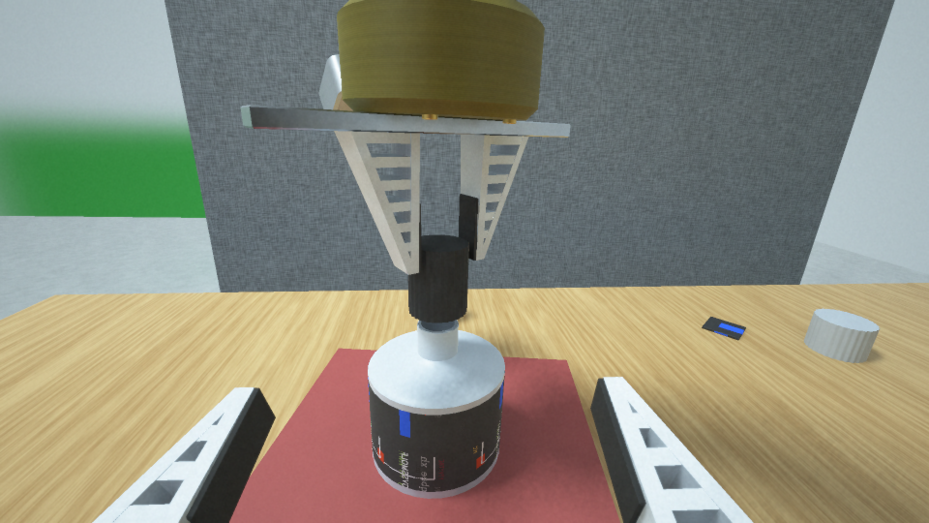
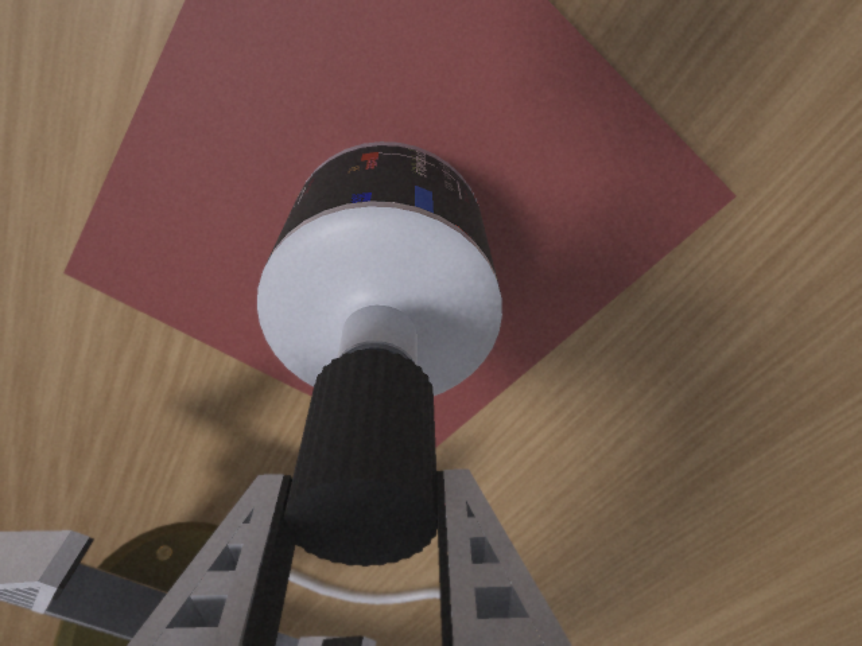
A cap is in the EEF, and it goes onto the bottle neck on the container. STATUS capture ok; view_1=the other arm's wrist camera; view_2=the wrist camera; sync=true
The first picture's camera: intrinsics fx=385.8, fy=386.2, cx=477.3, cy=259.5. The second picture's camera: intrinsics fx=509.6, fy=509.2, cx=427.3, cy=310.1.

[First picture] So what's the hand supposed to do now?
It's lined up and straight, so slide it straight on.
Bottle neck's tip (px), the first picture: [438, 322]
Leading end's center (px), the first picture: [438, 309]
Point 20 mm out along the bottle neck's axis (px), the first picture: [438, 282]
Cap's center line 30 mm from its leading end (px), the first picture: [438, 245]
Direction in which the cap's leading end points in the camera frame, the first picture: [-0.04, 0.95, 0.32]
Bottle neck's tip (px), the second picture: [376, 373]
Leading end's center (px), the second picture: [374, 394]
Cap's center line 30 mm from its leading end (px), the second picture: [362, 519]
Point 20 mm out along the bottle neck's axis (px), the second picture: [369, 442]
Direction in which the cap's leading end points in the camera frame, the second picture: [-0.02, -0.58, 0.81]
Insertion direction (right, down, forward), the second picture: [-0.02, -0.58, 0.81]
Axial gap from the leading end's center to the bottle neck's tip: 7 mm
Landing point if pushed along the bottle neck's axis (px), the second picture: [376, 373]
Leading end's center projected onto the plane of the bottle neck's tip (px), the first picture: [438, 322]
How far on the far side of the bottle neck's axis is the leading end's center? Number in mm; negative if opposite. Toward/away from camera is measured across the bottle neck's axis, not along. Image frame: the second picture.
0
